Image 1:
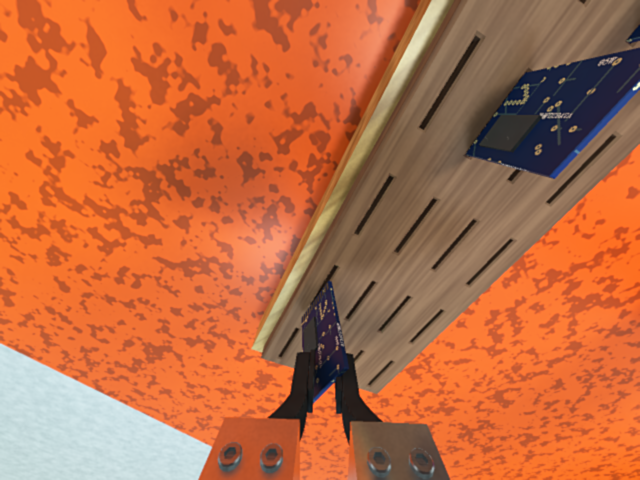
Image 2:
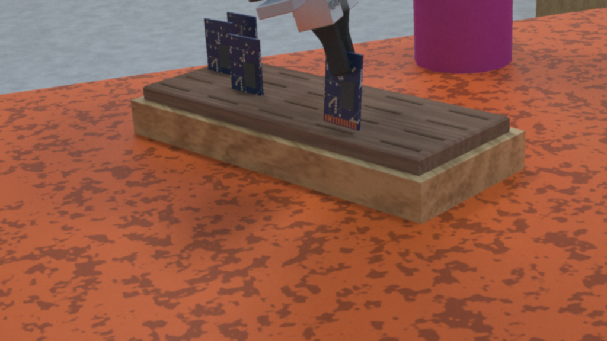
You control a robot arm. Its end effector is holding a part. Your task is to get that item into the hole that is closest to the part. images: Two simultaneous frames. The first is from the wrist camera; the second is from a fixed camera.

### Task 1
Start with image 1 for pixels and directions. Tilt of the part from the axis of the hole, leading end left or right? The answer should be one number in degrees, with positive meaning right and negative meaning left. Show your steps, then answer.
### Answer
Leading end at [315, 300]
30 mm back along its center line: [322, 362]
If it were straight, that would be at [313, 360]
The difference has a component of 8.8 px right
At about 2.87 px/mm, that's 8.8 / 2.87 = 3.1 mm
Its rear end leans asin(3.1 / 30) = 6° that way, so its leading end points left
Answer: -6
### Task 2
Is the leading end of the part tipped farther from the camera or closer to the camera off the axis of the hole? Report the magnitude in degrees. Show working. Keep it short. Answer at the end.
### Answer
If it were straight, the part would be seen about 42° from end-on
It's seen about 45° from end-on
Its rear end leans 45 - 42 = 3° farther from the camera, so its leading end points closer to the camera
Answer: 3 deg closer
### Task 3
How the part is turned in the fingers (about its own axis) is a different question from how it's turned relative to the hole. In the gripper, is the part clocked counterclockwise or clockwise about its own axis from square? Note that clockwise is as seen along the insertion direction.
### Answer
clockwise
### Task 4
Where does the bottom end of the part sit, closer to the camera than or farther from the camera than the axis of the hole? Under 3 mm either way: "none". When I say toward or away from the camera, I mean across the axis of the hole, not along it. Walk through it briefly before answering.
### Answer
Image 1: leading end at [315, 300], hole at [323, 287]
Image 2: leading end at [341, 125], hole at [334, 128]
Let g be the gap along the axis, d the offset away from image 1's camera, and s the offset to the right in image 1
s ≈ -3.3 mm
In image 1 it looks 5.7 mm out along the axis: 0.63 g + 0.77 d + 0.02 s = 5.7
In image 2 it looks 1.4 mm out along the axis: 0.94 g - 0.1 d + 0.31 s = 1.4
Solving: g = 3.1 mm, d = 4.9 mm
Answer: farther
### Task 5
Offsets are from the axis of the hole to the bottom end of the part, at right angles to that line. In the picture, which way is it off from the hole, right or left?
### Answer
left
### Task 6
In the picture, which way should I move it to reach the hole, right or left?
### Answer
right
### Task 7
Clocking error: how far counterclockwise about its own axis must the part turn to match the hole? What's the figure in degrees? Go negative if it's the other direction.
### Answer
4
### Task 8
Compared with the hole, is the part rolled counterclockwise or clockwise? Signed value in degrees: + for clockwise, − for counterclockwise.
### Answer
4
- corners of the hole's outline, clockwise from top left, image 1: [334, 265], [338, 267], [313, 307], [309, 305]
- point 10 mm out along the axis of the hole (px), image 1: [323, 302]
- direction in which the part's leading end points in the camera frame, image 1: [-0.09, -0.51, 0.86]
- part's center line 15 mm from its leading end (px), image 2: [342, 97]
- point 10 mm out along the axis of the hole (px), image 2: [333, 110]
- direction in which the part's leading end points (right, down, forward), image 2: [-0.03, 0.96, 0.29]
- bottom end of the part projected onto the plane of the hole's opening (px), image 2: [341, 131]
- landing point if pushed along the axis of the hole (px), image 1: [316, 295]
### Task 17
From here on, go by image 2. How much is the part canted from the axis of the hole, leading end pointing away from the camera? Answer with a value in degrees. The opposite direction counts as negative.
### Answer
-5
